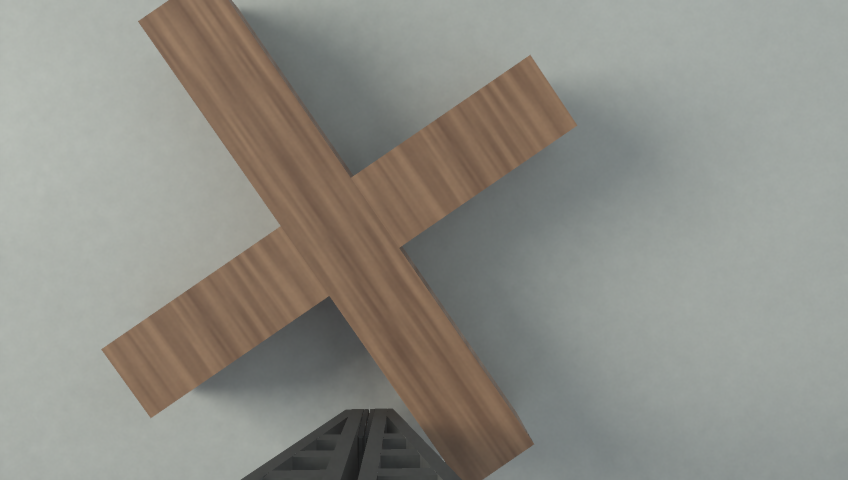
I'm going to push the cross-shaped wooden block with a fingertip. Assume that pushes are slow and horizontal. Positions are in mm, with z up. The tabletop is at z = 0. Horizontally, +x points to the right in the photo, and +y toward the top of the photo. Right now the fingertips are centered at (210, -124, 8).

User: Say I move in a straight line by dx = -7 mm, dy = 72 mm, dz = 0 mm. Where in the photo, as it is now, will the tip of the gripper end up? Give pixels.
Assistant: (341, 142)

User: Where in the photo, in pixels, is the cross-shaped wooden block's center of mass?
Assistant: (345, 235)

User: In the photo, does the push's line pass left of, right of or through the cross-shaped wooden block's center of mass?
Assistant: Through it

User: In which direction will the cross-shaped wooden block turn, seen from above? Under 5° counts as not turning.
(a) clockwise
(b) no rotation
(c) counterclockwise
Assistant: b

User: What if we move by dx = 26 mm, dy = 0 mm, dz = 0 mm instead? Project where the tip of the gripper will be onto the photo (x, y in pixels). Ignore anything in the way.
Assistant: (474, 435)
